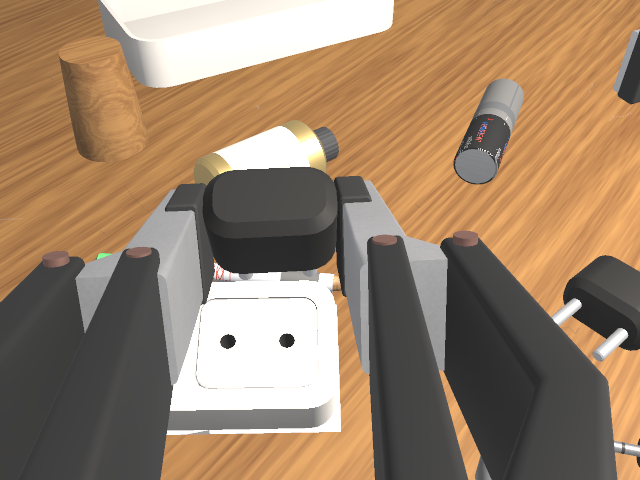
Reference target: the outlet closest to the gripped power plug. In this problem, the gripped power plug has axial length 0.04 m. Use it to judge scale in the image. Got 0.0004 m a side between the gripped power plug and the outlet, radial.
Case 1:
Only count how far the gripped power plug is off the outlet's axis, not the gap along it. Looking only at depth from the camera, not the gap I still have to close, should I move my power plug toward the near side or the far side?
Toward the near side.

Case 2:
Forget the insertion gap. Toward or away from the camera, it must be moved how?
Toward the camera

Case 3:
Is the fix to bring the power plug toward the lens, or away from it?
Toward the lens, 9.3 mm.

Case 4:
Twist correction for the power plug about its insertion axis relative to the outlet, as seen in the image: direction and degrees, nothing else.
clockwise 2.3°

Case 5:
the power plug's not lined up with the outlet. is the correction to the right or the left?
to the left

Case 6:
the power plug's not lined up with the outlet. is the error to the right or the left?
to the right

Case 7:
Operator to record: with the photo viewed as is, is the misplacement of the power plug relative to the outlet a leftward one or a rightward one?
Rightward
